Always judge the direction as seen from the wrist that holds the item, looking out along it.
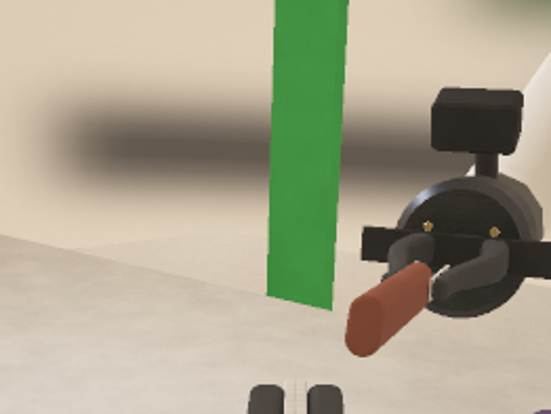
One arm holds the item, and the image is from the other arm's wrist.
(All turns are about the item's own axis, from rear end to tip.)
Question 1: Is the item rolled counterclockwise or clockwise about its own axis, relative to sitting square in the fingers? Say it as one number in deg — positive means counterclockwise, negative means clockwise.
4.9
